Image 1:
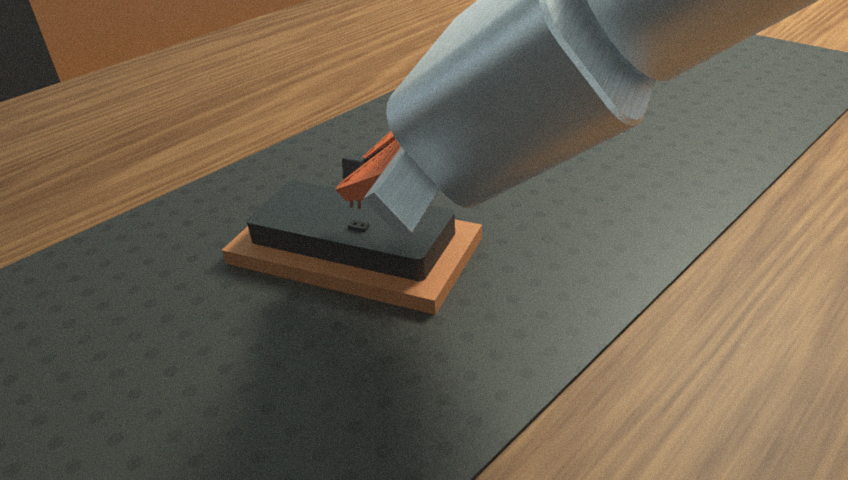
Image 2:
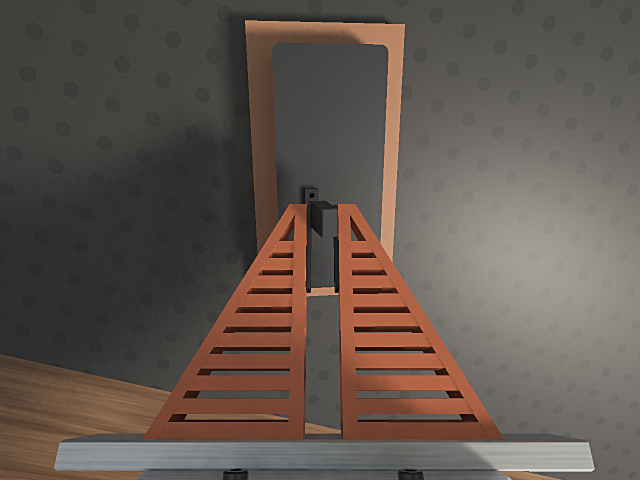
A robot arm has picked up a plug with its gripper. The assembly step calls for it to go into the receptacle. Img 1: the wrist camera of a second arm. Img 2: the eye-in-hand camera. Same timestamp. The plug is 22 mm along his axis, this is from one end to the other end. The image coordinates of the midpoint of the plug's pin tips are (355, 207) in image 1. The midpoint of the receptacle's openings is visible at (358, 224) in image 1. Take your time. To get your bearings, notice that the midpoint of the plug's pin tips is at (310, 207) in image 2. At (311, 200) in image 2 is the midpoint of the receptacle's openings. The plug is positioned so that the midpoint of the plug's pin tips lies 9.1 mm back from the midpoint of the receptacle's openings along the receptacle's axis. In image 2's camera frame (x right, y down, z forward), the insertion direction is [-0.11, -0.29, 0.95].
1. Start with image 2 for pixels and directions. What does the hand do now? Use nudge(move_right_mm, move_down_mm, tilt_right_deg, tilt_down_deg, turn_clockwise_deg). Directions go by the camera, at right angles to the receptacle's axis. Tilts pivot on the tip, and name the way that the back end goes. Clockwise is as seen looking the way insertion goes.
nudge(1.4, -0.6, -10, 0, 0)
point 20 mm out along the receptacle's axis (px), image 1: (352, 183)
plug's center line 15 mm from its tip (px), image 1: (354, 173)
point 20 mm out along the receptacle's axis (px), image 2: (318, 213)
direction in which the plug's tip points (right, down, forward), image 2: [-0.28, -0.28, 0.92]
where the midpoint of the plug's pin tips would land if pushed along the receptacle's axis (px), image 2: (307, 202)
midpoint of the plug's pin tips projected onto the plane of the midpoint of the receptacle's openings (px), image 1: (358, 226)
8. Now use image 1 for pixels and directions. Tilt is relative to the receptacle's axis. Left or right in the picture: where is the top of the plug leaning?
Right
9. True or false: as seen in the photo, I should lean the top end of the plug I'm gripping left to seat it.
True
